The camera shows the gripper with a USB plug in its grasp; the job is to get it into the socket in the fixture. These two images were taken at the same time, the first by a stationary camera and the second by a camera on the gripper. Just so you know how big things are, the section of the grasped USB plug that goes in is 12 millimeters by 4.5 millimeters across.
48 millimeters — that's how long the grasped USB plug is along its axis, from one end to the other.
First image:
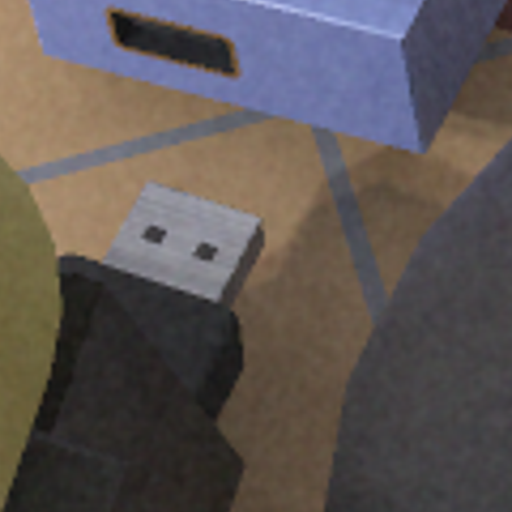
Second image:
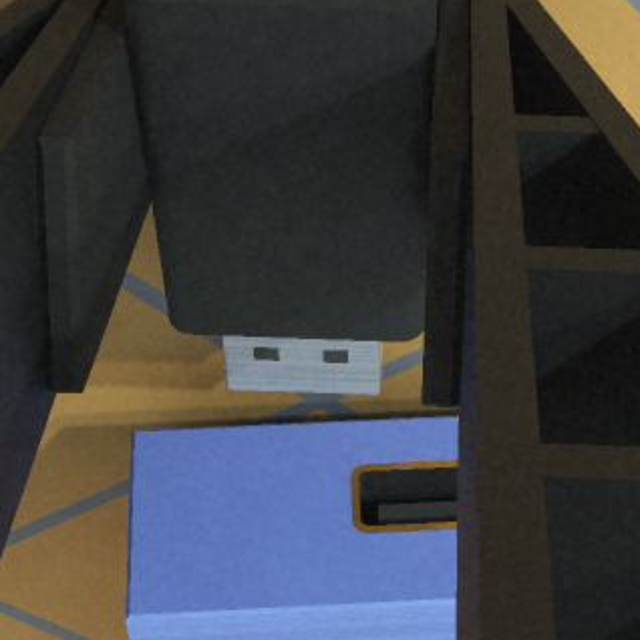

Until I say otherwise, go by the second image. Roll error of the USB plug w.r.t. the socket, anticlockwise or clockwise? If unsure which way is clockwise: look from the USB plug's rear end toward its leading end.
clockwise

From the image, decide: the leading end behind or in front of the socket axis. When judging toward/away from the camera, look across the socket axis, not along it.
behind

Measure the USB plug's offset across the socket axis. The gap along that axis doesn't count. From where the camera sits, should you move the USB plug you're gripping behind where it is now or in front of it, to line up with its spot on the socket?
In front

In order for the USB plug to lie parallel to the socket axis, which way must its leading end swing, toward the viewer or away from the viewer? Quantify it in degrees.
0°

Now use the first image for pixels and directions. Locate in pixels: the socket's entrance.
[172, 42]

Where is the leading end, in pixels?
[206, 211]

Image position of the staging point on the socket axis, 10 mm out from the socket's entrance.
[128, 119]

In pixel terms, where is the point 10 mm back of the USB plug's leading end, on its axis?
[162, 292]

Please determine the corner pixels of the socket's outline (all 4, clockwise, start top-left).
[109, 10], [227, 40], [235, 74], [118, 44]

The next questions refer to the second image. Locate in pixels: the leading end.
[305, 369]

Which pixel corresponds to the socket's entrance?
[434, 495]

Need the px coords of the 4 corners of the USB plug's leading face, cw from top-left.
[231, 342], [382, 348], [380, 396], [226, 391]

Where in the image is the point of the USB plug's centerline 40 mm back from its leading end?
[287, 36]

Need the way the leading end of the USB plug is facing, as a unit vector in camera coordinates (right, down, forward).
[-0.03, 0.61, 0.79]

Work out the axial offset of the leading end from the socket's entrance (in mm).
16 mm

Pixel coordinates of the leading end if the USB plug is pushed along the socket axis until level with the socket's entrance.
[310, 466]

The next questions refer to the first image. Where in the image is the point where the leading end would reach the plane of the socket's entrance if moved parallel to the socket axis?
[274, 89]
